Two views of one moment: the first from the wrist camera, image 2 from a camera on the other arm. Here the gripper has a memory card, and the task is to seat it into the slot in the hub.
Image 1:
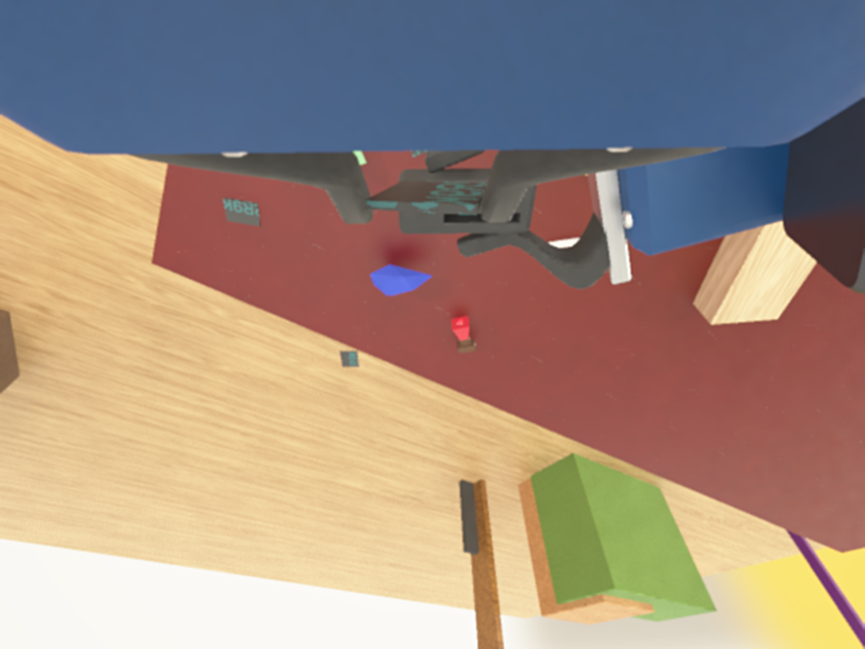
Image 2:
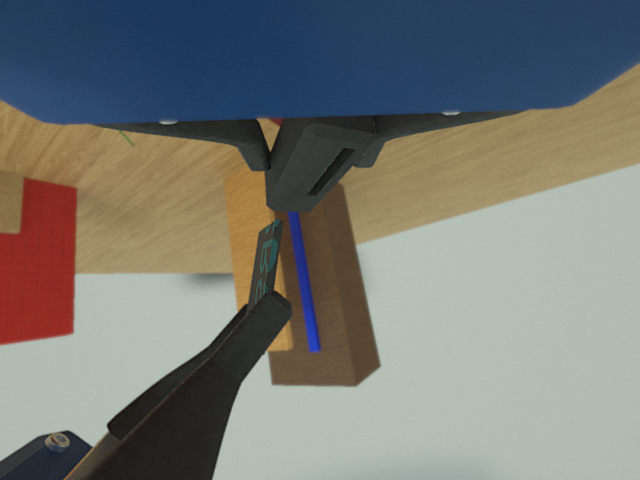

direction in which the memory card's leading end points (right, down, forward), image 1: [0.19, -0.48, 0.86]
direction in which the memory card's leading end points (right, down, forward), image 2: [0.12, -0.98, 0.14]
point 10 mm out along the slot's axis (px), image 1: [486, 230]
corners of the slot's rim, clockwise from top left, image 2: [344, 148], [356, 150], [316, 196], [307, 195]
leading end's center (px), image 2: [269, 226]

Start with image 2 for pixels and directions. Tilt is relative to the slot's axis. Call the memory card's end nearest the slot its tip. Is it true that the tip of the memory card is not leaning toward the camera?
No
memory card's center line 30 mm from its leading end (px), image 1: [421, 205]
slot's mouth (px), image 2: [328, 176]
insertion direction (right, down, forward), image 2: [-0.09, -0.96, 0.26]
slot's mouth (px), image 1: [482, 218]

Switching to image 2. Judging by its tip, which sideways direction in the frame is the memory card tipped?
Right

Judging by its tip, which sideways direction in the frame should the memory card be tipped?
Left
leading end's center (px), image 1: [443, 185]
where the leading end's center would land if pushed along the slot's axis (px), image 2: [267, 194]
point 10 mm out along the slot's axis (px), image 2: [332, 210]

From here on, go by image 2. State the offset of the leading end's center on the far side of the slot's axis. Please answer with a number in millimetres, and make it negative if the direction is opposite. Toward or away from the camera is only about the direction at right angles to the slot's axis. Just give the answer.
8.0

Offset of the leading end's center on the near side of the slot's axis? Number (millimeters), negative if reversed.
-8.0
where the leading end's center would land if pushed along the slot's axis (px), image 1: [441, 175]

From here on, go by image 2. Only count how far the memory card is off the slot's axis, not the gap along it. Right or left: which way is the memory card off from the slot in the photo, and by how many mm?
Left, 17.5 mm

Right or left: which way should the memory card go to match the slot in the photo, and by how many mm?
Right, 17.5 mm

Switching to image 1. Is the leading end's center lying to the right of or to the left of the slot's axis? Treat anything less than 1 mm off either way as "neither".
left

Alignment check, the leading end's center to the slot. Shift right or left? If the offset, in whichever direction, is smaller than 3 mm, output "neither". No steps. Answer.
right
